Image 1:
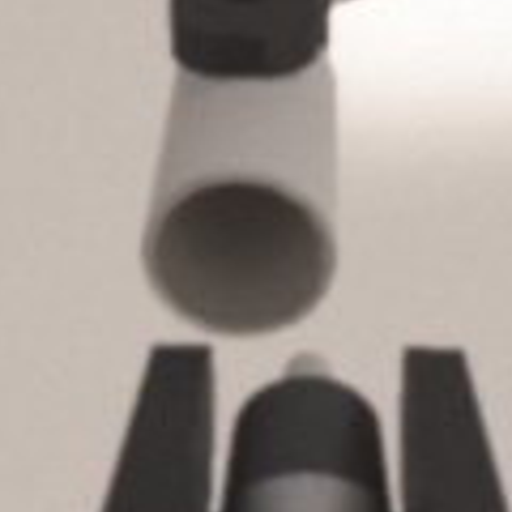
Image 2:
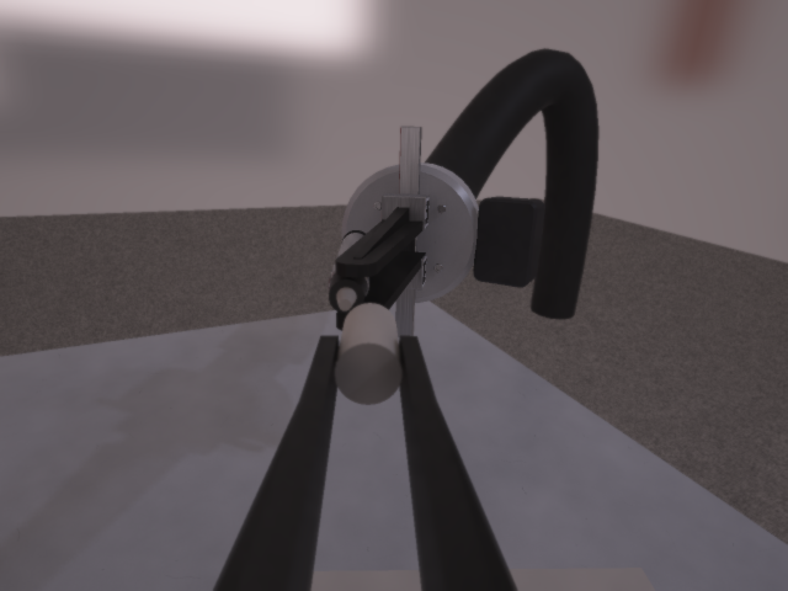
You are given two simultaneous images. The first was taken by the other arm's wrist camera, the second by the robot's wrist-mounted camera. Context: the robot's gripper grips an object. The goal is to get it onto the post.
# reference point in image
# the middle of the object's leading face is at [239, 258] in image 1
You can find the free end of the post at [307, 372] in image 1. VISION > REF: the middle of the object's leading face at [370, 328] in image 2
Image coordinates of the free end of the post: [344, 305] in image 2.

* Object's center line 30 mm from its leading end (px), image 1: [254, 103]
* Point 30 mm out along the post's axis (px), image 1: [309, 198]
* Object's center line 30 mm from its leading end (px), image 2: [368, 369]
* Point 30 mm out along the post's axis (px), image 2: [338, 340]
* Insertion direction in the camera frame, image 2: [-0.04, -0.28, 0.96]
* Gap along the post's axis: 5 mm
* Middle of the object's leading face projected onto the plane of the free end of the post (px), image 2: [370, 322]
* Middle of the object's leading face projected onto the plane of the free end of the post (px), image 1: [236, 289]
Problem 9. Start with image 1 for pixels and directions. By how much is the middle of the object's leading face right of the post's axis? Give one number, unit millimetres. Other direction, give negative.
-6
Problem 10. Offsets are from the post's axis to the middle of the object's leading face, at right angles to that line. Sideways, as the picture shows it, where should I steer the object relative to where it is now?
Further right
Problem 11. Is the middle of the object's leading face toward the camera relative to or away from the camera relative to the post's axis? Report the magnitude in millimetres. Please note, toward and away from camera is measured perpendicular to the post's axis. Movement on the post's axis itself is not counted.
Toward, 8 mm
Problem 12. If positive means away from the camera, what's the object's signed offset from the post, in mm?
-8 mm
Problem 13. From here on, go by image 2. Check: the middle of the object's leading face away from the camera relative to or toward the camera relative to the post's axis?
Away
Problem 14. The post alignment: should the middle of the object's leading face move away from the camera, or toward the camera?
Toward
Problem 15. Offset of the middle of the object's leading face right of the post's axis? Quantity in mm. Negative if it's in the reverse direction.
+8
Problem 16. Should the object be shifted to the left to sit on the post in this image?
Yes
